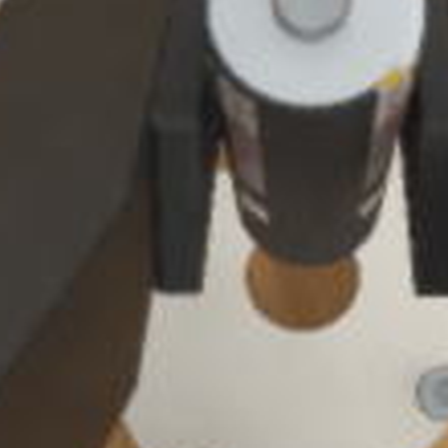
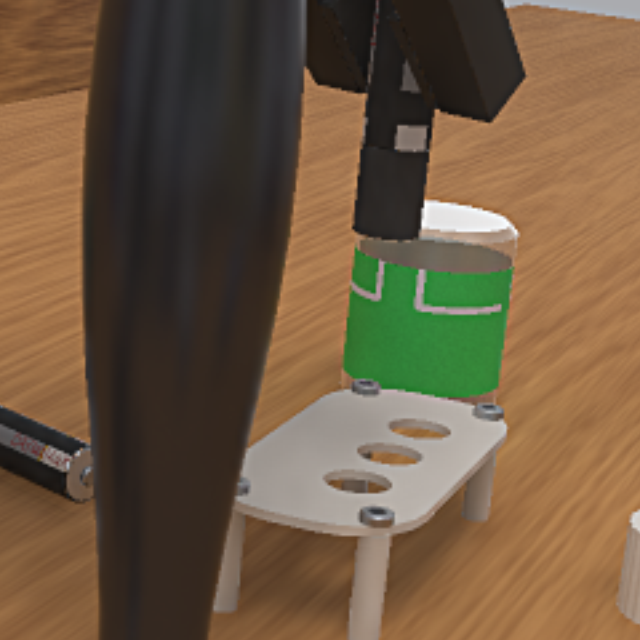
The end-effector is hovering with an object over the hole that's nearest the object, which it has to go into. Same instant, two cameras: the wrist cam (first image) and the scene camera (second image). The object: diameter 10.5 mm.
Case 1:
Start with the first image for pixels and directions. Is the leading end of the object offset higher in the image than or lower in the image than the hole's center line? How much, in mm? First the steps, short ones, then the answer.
Tip at (309, 197), hole at (302, 275)
Gap along the axis ≈ 40.8 mm
Pushed straight in, it lands at (308, 281)
Its miss has a component of 5.9 px down in the image
Scale that way ≈ 10.1 px/mm
Offset = 5.9 / 10.1 = 0.6 mm
=> lower, 0.6 mm
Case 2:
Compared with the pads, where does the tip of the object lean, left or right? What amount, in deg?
0 degrees
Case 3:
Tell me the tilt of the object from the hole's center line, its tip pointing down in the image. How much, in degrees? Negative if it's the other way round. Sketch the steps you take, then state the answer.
Tip at (309, 197)
30 mm back along its center line: (310, 87)
If it were straight, that would be at (310, 87)
The difference has a component of 0.0 px up in the image
At about 17.62 px/mm, that's 0.0 / 17.62 = 0.0 mm
Its upper end leans asin(0.0 / 30) = 0° that way
=> 0
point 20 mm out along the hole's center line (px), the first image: (302, 239)
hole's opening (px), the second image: (357, 481)
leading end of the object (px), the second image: (385, 234)
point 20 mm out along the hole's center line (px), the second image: (371, 362)
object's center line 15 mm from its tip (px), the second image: (396, 137)
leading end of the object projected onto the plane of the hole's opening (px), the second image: (358, 483)
